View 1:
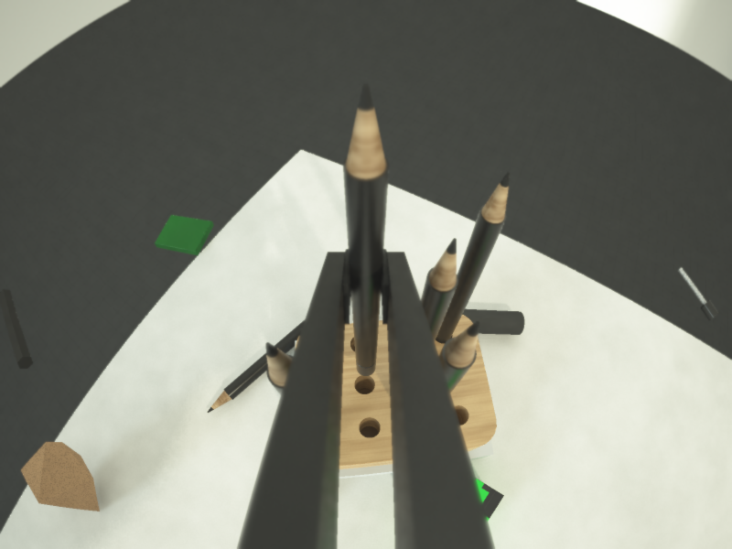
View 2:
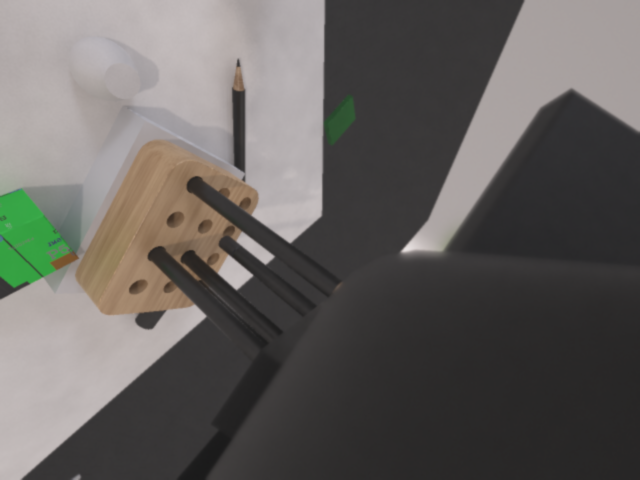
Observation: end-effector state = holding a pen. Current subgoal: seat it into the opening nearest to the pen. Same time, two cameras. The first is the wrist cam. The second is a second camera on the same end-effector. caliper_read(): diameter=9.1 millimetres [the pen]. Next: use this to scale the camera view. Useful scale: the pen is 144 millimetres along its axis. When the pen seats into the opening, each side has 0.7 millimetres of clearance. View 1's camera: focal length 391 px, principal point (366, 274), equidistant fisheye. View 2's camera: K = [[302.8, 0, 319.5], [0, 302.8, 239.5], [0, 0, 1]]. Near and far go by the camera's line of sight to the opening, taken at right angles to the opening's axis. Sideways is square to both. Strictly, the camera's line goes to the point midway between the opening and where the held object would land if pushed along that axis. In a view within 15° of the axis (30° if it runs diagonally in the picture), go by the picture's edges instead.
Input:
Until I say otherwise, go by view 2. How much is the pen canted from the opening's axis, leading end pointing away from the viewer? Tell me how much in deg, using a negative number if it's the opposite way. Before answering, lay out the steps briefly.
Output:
Leading end at (223, 240)
50 mm back along its center line: (281, 288)
If it were straight, that would be at (281, 288)
The difference has a component of 0.0 px away from the viewer
At about 0.72 px/mm, that's 0.0 / 0.72 = 0.0 mm
Its rear end leans asin(0.0 / 50) = 0° that way
Final answer: 0
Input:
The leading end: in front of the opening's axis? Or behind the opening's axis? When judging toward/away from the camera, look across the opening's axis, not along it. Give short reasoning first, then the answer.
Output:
View 2: leading end at (223, 240), opening at (205, 226)
View 1: leading end at (366, 367), opening at (364, 384)
Let g be the gap along the axis, d the offset away from view 2's camera, and s the offset downward in view 2
s ≈ -0.3 mm
In view 2 it looks 13.6 mm out along the axis: 0.75 g + 0.66 d = 13.6
In view 1 it looks 8.0 mm out along the axis: 0.27 g + 0.94 d - 0.23 s = 8.0
Solving: g = 14.3 mm, d = 4.3 mm
Final answer: Behind
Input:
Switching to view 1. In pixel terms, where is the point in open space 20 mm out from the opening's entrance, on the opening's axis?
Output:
(364, 372)
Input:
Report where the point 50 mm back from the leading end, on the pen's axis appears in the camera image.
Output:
(366, 324)
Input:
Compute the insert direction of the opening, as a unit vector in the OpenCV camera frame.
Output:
[0.00, 0.53, 0.85]
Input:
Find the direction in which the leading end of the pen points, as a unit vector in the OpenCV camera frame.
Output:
[0.00, 0.53, 0.85]
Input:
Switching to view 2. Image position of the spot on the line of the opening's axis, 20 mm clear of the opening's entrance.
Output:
(225, 243)
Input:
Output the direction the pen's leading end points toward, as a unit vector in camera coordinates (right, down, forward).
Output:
[-0.76, -0.52, 0.39]
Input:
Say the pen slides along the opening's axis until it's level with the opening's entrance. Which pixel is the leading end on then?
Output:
(209, 229)
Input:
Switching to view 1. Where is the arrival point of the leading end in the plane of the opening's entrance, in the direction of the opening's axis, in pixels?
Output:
(366, 376)
